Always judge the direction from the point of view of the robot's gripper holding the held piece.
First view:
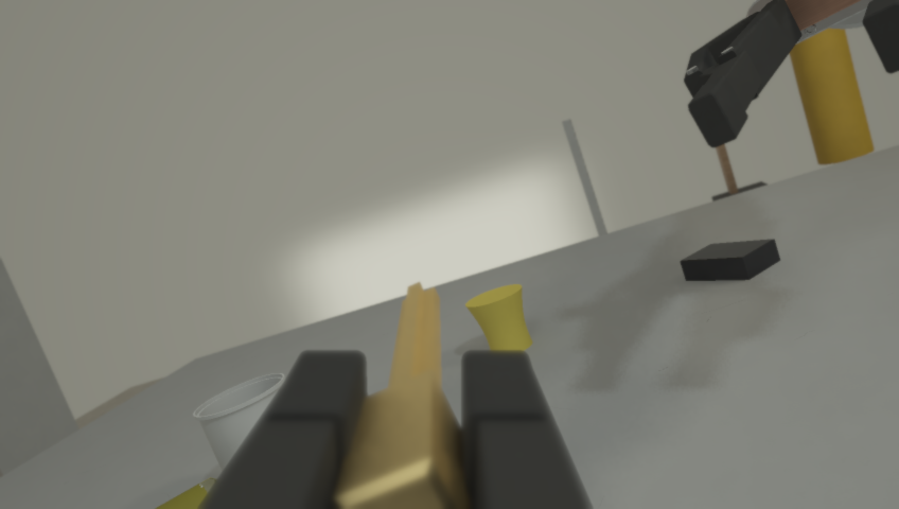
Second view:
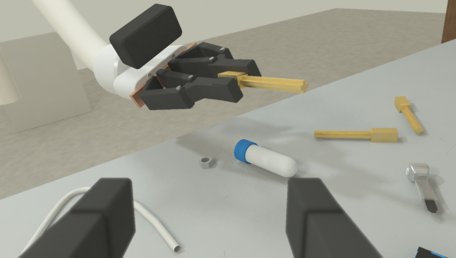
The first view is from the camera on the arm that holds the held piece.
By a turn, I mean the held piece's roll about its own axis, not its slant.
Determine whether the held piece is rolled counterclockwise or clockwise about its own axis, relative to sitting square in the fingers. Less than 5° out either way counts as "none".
counterclockwise
